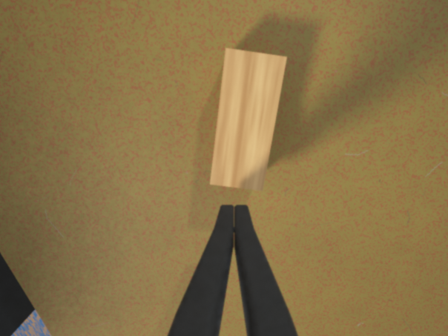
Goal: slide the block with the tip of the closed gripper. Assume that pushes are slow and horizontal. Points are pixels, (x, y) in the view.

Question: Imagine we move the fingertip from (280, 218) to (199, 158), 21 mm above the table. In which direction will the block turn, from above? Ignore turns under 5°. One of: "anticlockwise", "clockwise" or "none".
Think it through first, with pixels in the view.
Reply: In the view, it goes mostly left.
The center of mass is at (244, 122).
The push's line passes below the center of mass.
Pushing left, below the center of mass, turns it clockwise.
Answer: clockwise
